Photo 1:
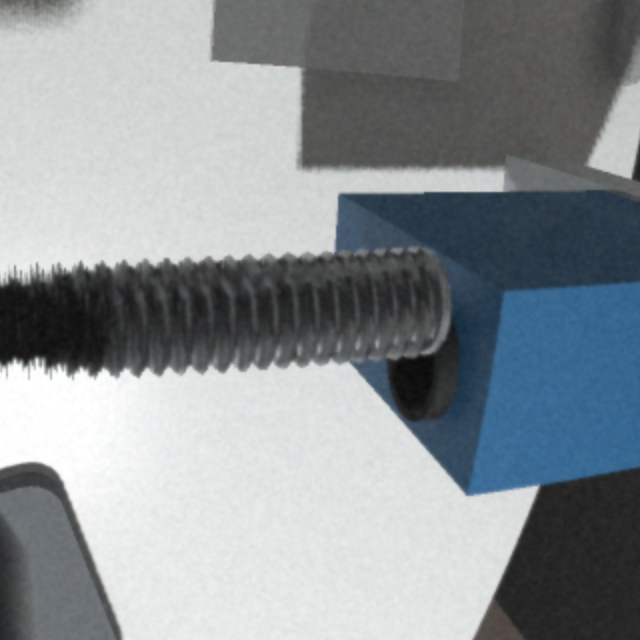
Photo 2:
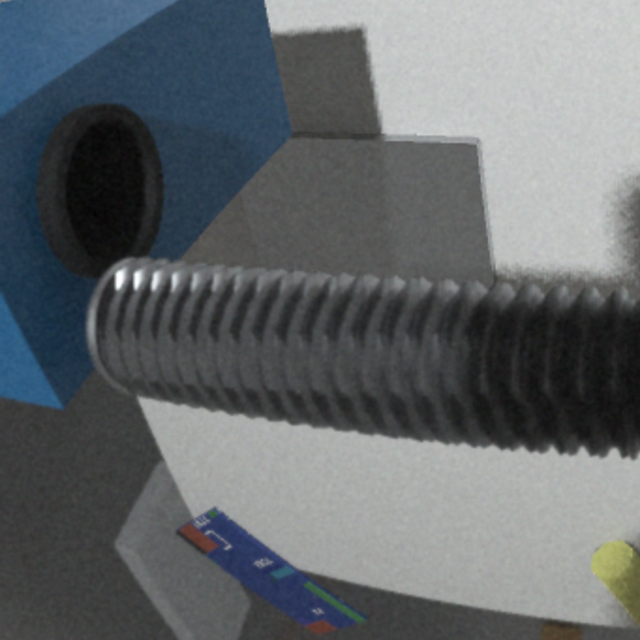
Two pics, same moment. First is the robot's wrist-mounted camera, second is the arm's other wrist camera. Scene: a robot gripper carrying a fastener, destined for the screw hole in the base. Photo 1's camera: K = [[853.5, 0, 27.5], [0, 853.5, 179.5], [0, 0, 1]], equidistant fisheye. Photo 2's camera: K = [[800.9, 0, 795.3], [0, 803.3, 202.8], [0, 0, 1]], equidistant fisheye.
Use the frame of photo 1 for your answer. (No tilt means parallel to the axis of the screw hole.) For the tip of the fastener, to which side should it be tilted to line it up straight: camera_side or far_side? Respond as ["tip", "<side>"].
["tip", "camera_side"]
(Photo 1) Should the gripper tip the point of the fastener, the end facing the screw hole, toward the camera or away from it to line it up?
Toward the camera
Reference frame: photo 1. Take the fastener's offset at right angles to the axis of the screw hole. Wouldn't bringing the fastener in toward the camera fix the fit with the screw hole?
No
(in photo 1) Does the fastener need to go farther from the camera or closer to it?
Farther from the camera, by 16 mm.
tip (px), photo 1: [426, 300]
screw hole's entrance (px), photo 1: [411, 357]
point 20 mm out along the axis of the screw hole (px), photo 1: [317, 363]
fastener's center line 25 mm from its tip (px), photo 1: [300, 309]
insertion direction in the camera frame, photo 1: [1.00, -0.01, -0.01]
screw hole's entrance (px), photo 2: [113, 191]
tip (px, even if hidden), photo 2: [129, 325]
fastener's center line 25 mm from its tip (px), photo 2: [254, 342]
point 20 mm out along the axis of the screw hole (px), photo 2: [210, 190]
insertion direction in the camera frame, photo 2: [-1.00, 0.00, -0.08]
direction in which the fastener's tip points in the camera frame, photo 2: [-1.00, -0.03, -0.03]
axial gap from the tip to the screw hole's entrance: 4 mm
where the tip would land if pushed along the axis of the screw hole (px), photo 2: [111, 323]
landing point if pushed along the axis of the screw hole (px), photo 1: [445, 299]
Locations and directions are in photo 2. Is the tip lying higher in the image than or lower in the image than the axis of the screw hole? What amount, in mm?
19 mm lower
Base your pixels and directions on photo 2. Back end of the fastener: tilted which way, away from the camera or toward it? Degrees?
Toward the camera, 3°
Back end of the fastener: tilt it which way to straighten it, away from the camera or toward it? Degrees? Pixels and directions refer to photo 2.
Away from the camera, 3°
